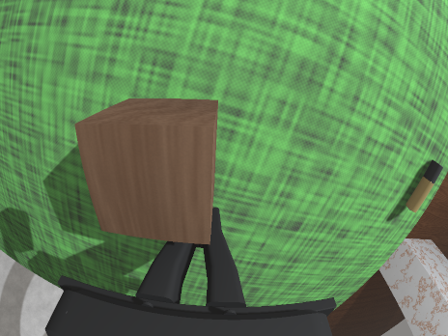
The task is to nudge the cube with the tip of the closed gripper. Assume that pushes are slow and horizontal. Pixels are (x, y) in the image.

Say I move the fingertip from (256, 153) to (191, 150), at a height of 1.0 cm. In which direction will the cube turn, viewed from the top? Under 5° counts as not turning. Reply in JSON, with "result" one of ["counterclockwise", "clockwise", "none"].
{"result": "none"}
